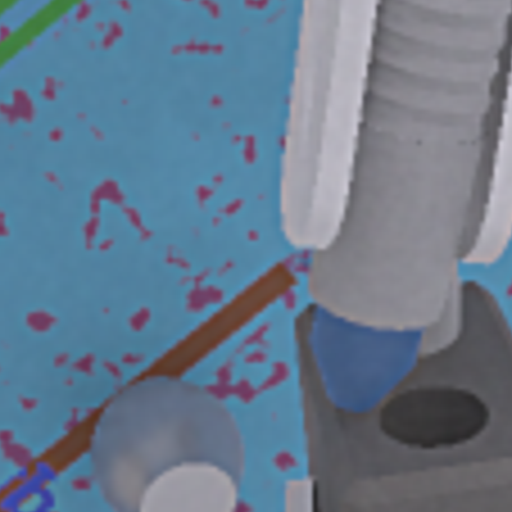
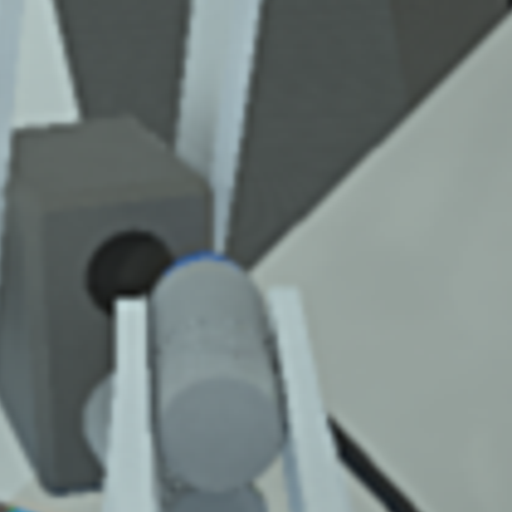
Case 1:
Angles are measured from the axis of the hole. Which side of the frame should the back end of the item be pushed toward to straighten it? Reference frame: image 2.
Right

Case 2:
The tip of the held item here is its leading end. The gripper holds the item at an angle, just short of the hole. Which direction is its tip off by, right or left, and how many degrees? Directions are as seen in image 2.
Right, 15 degrees

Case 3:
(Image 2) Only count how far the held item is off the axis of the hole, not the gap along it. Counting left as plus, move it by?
8.1 mm
